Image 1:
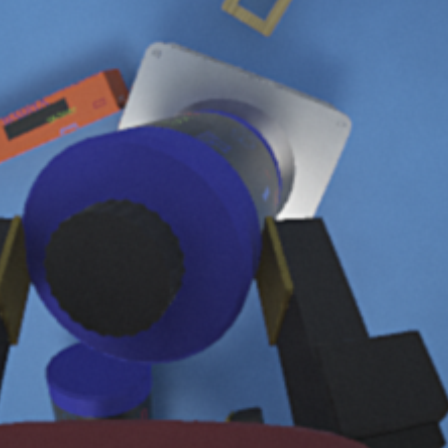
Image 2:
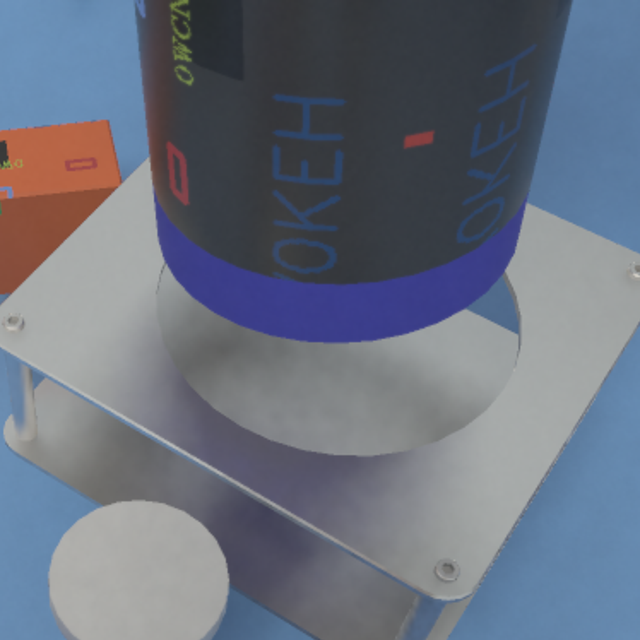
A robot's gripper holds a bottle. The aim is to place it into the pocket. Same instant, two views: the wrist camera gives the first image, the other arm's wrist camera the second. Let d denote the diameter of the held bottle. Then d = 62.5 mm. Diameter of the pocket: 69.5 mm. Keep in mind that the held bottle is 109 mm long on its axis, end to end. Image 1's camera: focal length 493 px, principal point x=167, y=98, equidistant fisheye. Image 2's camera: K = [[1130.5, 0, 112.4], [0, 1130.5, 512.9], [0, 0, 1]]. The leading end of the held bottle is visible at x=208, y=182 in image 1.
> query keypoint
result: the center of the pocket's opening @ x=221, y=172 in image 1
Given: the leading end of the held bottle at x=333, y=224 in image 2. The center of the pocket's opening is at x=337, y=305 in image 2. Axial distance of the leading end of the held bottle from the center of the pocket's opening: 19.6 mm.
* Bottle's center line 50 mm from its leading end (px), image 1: x=176, y=212
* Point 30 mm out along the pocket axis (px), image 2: x=367, y=185
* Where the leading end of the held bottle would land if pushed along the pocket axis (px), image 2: x=316, y=298
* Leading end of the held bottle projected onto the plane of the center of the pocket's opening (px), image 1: x=212, y=171

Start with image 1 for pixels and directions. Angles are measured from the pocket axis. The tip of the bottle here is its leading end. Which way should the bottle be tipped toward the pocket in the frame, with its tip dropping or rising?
rising

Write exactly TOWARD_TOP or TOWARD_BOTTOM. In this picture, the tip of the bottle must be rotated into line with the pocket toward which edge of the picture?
TOWARD_TOP

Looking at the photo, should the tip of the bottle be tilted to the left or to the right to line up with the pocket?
To the left.

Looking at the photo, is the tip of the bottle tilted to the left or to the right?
To the right.

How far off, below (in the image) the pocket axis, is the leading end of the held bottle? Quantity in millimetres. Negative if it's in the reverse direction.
-0.5

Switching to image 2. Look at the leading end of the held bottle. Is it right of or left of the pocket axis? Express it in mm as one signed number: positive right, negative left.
-4.1
